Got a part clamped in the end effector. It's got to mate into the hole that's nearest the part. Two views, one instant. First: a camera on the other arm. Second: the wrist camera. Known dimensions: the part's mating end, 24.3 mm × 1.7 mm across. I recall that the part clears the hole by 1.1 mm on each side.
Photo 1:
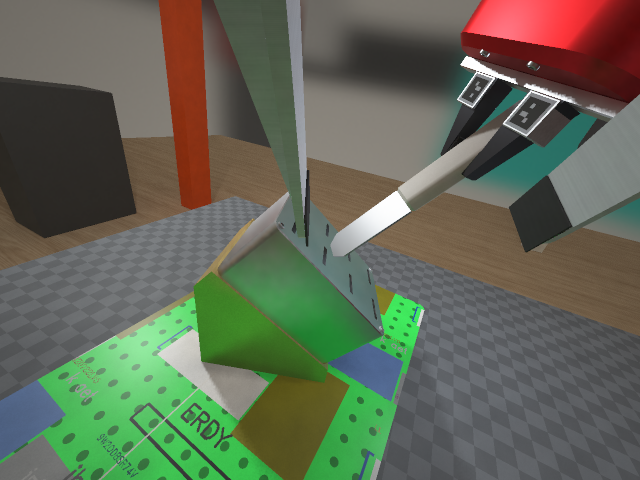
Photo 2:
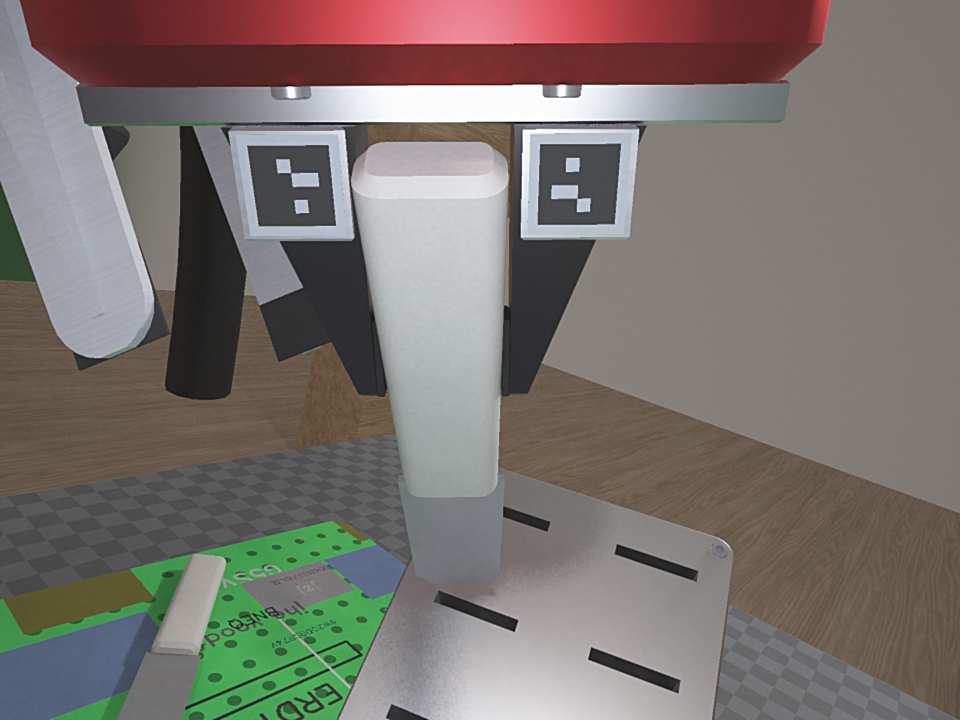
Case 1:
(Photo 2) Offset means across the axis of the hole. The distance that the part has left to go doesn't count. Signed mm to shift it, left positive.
-4.8 mm
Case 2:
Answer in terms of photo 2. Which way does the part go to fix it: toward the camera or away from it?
Toward the camera, 5.1 mm.
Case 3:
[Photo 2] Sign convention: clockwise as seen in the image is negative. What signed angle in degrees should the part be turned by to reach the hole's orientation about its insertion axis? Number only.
-20.6
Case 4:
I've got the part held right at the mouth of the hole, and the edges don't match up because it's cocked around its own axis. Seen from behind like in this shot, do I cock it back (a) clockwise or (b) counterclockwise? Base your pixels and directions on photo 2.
a
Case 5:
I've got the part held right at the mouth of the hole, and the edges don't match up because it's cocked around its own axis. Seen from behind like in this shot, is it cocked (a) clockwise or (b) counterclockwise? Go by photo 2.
b
